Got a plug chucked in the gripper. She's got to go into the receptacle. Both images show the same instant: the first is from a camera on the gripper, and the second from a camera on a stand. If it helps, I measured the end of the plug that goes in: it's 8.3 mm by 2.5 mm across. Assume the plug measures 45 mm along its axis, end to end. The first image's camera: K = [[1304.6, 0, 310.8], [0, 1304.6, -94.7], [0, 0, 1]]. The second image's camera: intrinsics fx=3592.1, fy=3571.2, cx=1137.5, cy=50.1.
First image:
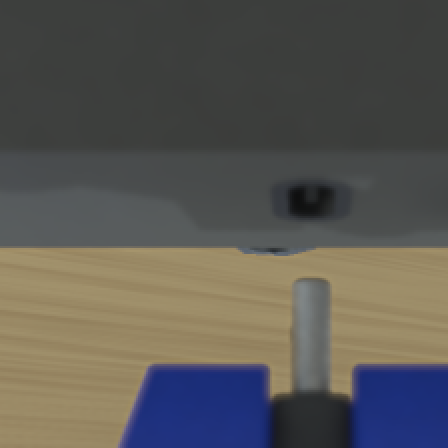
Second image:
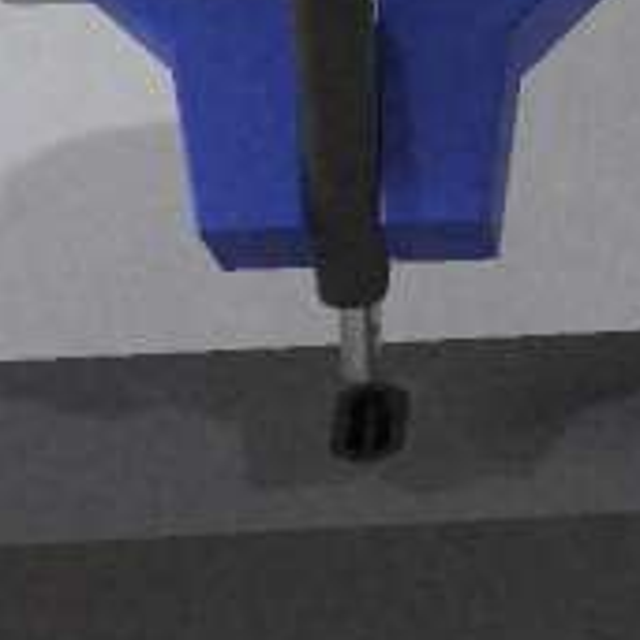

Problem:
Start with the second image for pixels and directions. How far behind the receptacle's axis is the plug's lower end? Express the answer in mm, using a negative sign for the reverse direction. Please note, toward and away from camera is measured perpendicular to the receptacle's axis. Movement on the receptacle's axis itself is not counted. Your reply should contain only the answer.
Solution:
0
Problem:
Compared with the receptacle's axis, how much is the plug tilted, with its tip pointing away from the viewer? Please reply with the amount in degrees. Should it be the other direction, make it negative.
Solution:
0
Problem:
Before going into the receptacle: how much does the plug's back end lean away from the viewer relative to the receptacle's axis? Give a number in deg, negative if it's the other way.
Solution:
0
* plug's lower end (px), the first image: (311, 289)
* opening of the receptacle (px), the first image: (311, 201)
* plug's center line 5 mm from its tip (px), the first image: (311, 369)
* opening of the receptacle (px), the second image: (369, 421)
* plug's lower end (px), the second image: (363, 355)
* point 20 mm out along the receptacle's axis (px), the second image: (348, 189)
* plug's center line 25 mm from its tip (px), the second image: (337, 56)
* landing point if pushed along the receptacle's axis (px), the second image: (369, 422)
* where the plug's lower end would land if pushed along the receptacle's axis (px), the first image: (311, 201)
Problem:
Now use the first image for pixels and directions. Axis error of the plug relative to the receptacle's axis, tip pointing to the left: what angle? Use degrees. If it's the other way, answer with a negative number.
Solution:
0
